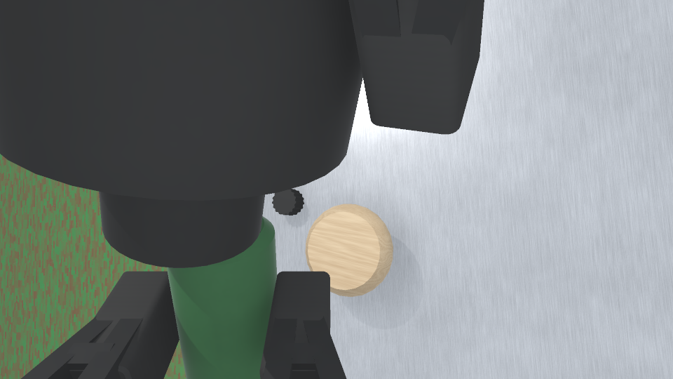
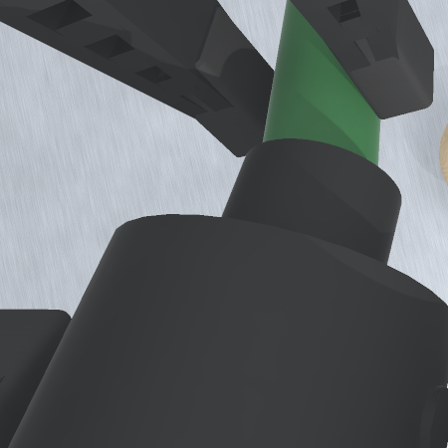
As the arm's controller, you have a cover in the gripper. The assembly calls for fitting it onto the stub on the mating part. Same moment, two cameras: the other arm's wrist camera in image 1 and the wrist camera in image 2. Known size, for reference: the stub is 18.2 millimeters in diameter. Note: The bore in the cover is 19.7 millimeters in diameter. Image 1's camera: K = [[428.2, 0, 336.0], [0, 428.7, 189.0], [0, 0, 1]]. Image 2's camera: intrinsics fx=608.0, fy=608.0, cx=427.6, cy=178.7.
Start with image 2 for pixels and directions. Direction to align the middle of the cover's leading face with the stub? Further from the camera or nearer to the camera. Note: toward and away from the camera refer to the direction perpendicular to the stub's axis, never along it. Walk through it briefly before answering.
Image 2: leading end at [324, 183], stub at [318, 183]
Image 1: leading end at [186, 221], stub at [219, 226]
Let g be the gap along the axis, d the offset away from image 2's camera, and s the offset to the right in image 2
s ≈ 0.9 mm
In image 2 it looks 0.0 mm out along the axis: 0.87 g + 0.49 d = 0.0
In image 1 it looks -4.8 mm across the axis (right is positive): 0.78 d - 0.63 s = -4.8
Solving: g = 3.1 mm, d = -5.4 mm
Final answer: further

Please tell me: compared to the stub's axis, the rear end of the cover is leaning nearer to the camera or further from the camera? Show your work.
If it were straight, the cover would be seen about 60° from end-on
It's seen about 63° from end-on
Its rear end leans 63 - 60 = 3° further from the camera, so its leading end points nearer to the camera
Final answer: further

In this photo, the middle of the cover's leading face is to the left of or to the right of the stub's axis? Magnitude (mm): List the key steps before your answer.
Leading end at [324, 183], stub at [318, 183]
Gap along the axis ≈ 3.1 mm
Pushed straight on, it lands at [326, 165]
Its miss has a component of 6.1 px to the right
Scale that way ≈ 6.75 px/mm
Offset = 6.1 / 6.75 = 0.9 mm
Final answer: right, 0.9 mm

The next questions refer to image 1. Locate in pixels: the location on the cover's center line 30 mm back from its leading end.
[191, 17]

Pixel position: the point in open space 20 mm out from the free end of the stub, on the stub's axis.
[206, 107]

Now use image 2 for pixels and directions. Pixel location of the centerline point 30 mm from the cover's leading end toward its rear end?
[256, 397]

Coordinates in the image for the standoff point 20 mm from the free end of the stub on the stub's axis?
[304, 309]

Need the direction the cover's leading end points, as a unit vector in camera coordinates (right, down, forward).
[0.18, -0.85, 0.50]

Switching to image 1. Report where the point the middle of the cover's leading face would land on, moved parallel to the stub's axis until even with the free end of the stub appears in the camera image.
[188, 238]
